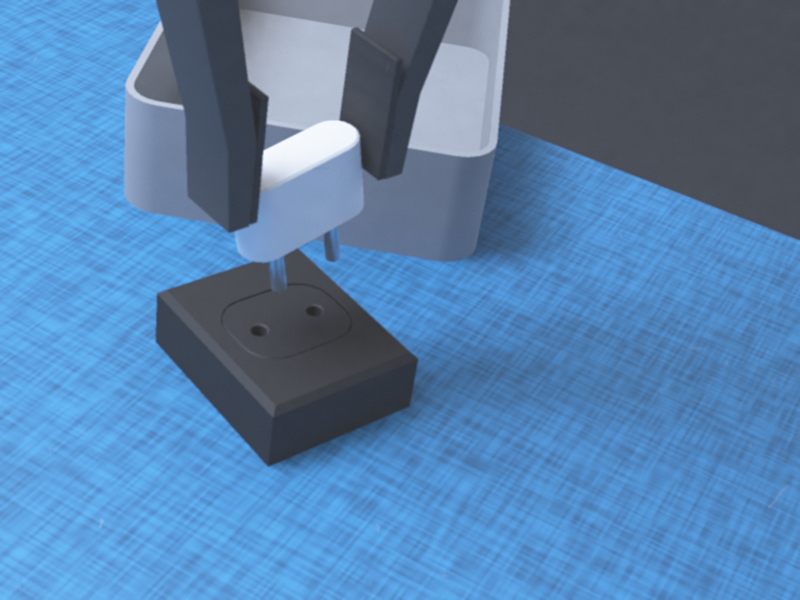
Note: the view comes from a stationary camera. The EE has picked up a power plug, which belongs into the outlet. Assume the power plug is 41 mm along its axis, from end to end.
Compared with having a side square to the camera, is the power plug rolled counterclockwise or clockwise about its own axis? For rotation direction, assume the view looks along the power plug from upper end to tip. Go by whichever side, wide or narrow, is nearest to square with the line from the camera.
counterclockwise
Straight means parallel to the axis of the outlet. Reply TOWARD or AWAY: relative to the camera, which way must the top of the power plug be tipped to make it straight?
AWAY
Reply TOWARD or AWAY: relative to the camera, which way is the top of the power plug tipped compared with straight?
TOWARD
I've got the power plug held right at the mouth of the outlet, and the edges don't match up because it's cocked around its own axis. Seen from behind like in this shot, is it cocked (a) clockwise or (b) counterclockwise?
b
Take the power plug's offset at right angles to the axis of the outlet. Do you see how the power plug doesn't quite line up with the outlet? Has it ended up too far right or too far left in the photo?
It's ended up too far right.
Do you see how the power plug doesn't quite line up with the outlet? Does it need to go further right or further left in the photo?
It needs to go further left.
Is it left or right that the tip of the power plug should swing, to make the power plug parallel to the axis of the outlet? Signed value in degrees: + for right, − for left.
-9
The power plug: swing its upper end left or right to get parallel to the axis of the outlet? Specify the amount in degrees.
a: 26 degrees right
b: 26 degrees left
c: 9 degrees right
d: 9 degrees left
c
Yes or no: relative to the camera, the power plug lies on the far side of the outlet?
Yes
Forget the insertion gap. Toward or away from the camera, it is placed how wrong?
Too far away from the camera
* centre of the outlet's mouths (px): (287, 319)
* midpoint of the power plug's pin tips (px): (306, 273)
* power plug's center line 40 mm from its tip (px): (294, 158)
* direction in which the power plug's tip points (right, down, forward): [0.03, 0.74, 0.68]
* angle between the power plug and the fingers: 11 degrees
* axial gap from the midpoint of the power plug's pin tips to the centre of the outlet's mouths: 14.7 mm
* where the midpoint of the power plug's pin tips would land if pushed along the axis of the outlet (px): (301, 314)
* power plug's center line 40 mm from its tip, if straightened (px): (320, 151)
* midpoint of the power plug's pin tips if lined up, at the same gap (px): (291, 278)
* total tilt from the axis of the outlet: 11 degrees
